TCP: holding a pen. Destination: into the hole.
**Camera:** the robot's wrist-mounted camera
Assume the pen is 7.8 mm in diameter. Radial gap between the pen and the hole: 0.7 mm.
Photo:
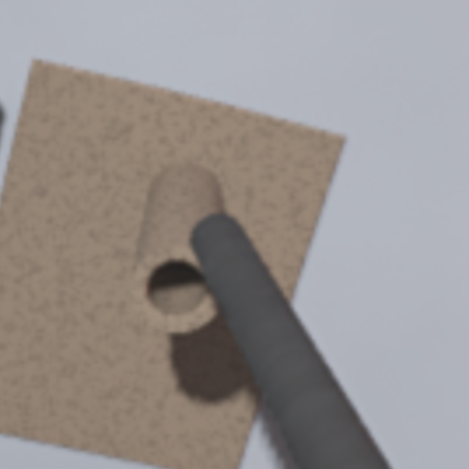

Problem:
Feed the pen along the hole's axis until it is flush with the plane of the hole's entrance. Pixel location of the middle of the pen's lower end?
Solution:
[205, 211]
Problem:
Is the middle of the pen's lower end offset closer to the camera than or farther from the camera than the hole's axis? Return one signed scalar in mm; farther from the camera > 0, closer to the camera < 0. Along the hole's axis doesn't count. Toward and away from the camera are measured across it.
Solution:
-13
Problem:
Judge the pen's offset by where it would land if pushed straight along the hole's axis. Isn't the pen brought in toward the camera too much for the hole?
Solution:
Yes
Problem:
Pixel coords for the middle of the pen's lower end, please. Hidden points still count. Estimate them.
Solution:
[204, 216]
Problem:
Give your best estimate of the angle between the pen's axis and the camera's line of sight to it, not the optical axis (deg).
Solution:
21°
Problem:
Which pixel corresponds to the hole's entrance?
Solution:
[176, 289]
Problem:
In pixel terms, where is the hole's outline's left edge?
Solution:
[146, 288]
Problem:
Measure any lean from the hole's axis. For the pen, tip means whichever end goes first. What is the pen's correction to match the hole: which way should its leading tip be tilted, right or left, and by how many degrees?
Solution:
Right, 11 degrees
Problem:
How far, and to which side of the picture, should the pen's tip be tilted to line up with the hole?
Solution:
11° to the right
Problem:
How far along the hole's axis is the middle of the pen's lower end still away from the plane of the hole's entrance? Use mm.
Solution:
2 mm
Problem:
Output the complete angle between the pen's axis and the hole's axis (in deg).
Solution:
11°
